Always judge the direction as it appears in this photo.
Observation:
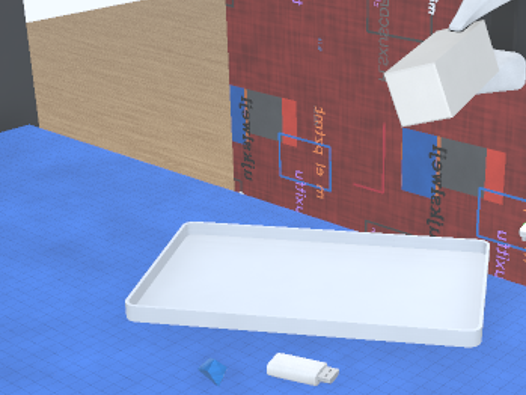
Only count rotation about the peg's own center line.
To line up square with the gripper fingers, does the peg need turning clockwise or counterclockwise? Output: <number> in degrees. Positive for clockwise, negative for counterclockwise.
20

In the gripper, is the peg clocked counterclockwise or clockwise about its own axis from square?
Counterclockwise
